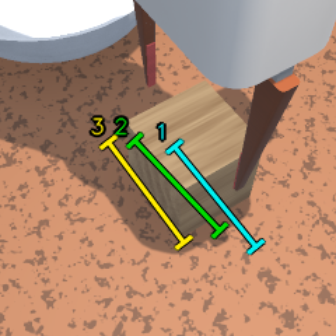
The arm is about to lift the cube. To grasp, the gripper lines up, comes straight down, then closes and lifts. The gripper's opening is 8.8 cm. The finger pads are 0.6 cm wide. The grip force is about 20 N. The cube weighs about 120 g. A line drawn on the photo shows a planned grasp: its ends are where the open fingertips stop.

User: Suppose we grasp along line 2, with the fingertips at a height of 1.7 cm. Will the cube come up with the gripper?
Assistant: Yes.
